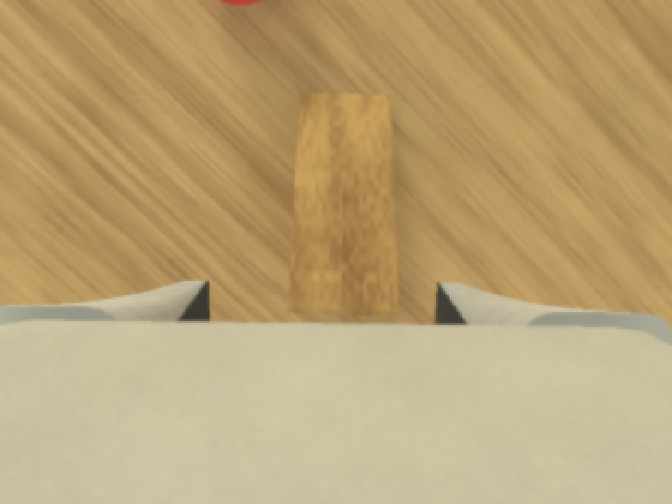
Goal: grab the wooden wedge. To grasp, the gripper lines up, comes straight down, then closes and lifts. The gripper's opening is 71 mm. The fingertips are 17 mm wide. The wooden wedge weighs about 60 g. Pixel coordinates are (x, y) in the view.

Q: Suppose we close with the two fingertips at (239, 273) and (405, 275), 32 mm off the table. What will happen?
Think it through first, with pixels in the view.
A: Way in: clear.
The fingers overlap it by 17 mm from their tips.
Width at the pads: 44 mm
Once gripped, the pads press on it head-on.
Weight: about 60 g
Center of mass: (342, 216), 22 mm horizontally from the middle of where it's gripped
The pads can hold that.
Answer: It's held firmly, and lifts cleanly.
